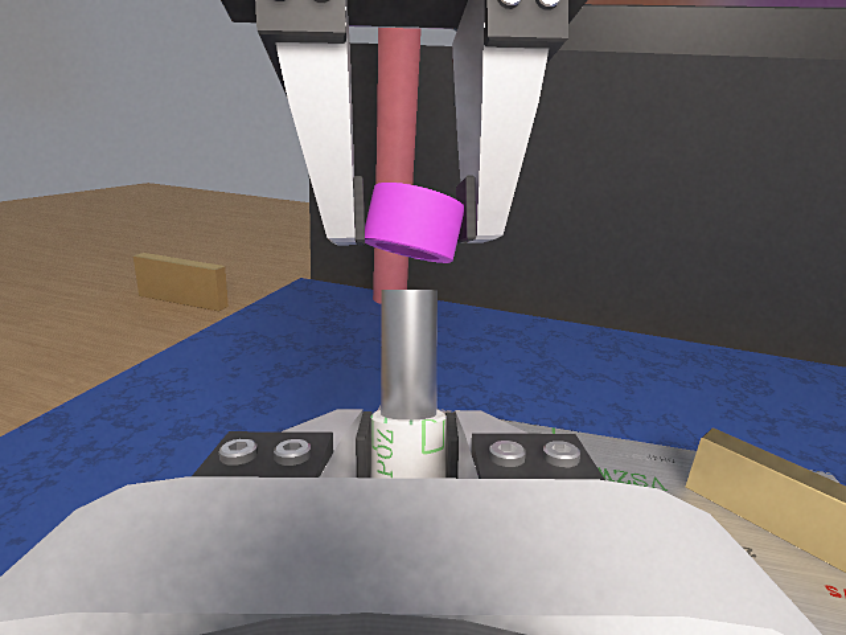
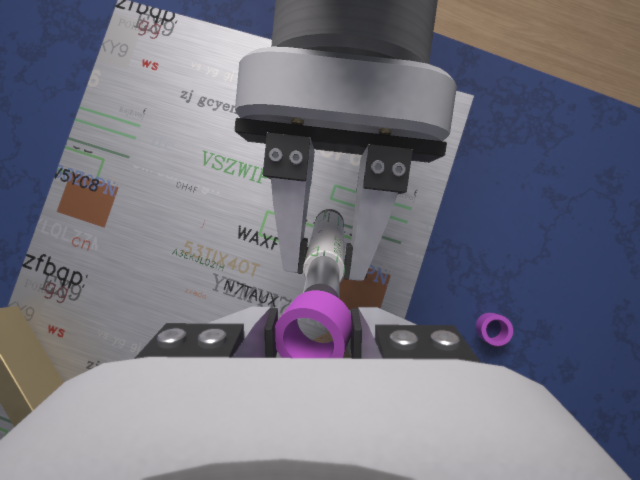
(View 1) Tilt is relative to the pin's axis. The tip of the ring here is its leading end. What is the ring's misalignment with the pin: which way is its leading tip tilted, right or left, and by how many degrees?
Left, 13 degrees
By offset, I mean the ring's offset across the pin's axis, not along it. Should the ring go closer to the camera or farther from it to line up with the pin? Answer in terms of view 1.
Closer
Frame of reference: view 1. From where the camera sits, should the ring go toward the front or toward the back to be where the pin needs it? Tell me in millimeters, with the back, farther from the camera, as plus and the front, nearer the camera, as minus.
-2.8 mm
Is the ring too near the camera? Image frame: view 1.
No
